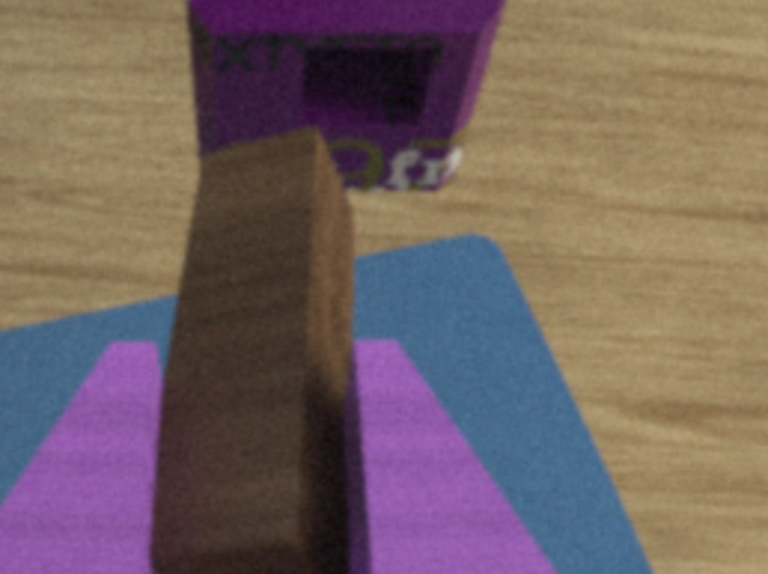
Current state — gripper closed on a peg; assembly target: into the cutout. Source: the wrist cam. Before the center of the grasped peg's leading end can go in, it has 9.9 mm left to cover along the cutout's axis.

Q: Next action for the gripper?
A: Tilt the peg's tail end 3.6° to the right and 17.8° away from the viewer, pivoting on its tip. Turn it 21.5° clockwise, as seen from its tail end. Move the peg 8.2 mm to the right. Then push it straight in.

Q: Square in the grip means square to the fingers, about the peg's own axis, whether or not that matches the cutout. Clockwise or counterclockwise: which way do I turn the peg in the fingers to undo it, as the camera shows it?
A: clockwise

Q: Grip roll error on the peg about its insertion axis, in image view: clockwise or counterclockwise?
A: counterclockwise

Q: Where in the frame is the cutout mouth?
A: (366, 87)

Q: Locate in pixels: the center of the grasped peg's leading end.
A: (280, 182)

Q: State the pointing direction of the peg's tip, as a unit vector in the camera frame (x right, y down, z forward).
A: [0.06, -0.70, 0.71]

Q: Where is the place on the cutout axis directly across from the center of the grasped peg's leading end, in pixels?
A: (375, 178)

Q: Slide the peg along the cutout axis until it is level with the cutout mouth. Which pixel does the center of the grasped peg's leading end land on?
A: (276, 91)

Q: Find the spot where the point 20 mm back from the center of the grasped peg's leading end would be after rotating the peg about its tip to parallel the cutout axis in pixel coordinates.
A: (288, 402)
